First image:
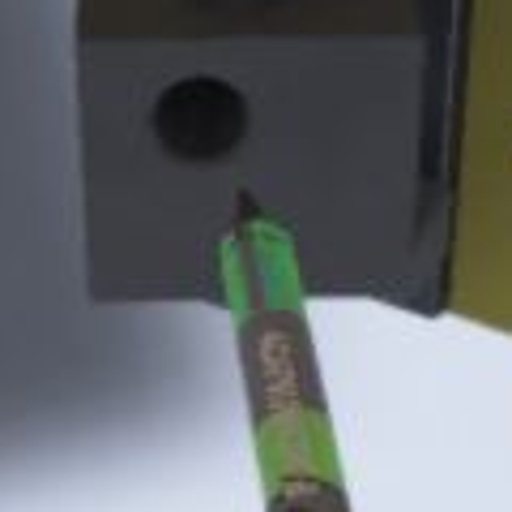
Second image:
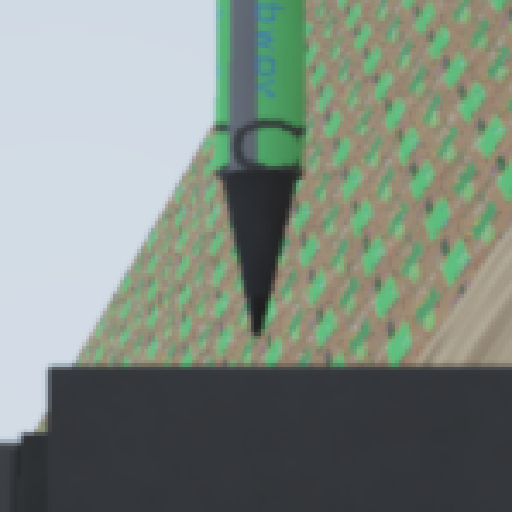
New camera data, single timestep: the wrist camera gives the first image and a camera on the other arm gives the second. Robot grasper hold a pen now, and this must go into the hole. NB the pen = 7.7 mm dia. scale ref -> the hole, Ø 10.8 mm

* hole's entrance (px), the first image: (200, 121)
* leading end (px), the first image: (243, 191)
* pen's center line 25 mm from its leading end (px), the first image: (266, 303)
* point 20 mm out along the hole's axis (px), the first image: (207, 207)
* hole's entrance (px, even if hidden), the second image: (332, 386)
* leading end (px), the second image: (257, 336)
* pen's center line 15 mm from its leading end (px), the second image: (259, 159)
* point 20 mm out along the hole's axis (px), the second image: (328, 159)
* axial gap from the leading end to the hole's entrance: 3.9 mm
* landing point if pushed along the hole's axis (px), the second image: (257, 383)
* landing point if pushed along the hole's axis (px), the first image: (241, 175)
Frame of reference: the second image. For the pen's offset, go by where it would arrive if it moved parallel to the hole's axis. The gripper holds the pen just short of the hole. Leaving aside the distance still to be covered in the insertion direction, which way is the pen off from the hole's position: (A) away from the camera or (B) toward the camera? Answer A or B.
B
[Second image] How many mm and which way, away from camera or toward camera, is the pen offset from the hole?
5.6 mm toward the camera.
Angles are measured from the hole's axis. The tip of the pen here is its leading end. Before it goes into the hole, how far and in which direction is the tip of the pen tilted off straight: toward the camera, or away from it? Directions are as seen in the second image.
2° away from the camera
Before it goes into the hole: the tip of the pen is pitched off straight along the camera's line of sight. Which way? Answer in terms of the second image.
Away from the lens
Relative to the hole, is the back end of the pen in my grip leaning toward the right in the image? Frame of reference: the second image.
Yes
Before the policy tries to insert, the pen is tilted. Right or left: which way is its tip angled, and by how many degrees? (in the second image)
Left, 2 degrees
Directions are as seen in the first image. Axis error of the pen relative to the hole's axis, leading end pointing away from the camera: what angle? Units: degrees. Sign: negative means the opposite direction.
1
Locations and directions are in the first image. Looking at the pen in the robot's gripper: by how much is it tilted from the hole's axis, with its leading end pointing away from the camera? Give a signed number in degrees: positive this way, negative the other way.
1
